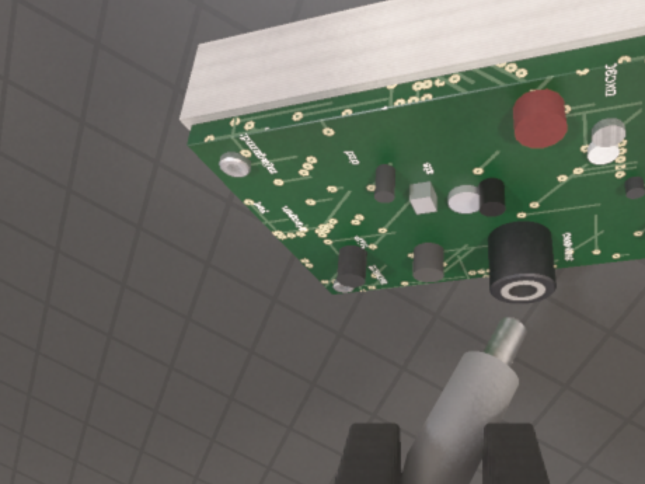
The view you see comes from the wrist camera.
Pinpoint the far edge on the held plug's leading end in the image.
[514, 329]
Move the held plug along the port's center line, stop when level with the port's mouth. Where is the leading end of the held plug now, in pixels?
[512, 286]
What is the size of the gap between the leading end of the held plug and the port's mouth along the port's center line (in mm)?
8.0 mm
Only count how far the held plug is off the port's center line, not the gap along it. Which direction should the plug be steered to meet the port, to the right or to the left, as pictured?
It should be steered to the right.
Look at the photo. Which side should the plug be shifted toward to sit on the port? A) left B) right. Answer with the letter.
B
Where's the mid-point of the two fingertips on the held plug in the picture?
[441, 459]
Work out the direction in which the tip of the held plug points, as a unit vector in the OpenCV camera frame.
[0.46, -0.73, 0.50]
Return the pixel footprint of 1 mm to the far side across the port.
2.2
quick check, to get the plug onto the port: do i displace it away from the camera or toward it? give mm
away from the camera, 2.4 mm
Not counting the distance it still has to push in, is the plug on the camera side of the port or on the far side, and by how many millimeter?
On the camera side, 2.4 mm.
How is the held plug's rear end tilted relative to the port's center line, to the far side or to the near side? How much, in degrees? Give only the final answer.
near side, 13°
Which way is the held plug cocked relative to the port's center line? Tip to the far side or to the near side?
far side
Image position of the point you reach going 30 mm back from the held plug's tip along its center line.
[440, 464]
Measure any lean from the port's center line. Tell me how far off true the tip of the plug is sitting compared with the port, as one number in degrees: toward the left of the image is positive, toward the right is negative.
-26°
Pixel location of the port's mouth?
[523, 290]
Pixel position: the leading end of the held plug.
[514, 324]
